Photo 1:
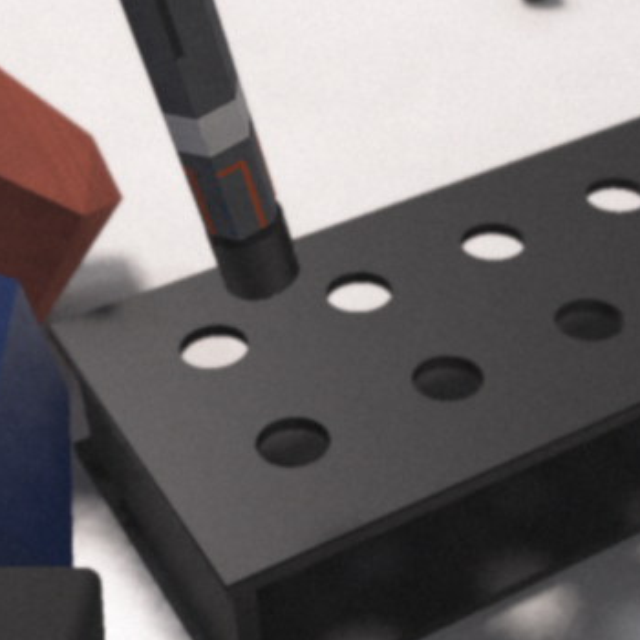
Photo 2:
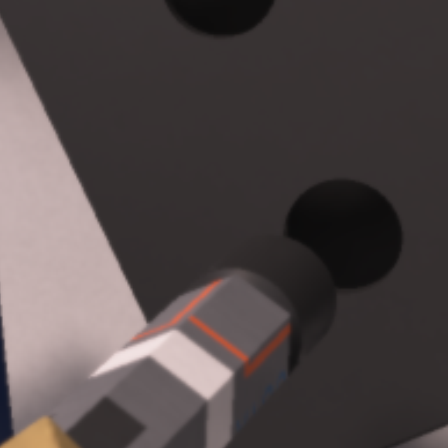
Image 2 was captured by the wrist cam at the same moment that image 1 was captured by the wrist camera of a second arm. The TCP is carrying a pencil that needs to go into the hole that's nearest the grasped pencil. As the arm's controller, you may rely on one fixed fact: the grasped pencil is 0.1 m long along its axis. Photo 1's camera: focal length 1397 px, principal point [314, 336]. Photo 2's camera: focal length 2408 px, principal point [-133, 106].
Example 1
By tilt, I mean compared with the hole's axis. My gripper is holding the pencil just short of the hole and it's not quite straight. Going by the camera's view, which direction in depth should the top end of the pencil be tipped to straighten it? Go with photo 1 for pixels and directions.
Away from the camera
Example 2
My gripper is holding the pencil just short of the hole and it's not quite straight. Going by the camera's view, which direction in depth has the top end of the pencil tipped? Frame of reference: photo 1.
Toward the camera
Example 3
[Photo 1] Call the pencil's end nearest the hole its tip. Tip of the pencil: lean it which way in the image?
Left
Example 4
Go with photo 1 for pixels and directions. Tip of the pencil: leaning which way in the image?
Right
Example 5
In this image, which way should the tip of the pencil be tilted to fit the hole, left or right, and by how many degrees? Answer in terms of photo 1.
Left, 10 degrees
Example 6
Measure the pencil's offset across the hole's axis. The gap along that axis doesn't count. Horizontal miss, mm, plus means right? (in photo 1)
-2 mm
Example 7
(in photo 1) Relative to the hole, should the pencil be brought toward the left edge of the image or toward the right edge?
It should be brought toward the right edge.
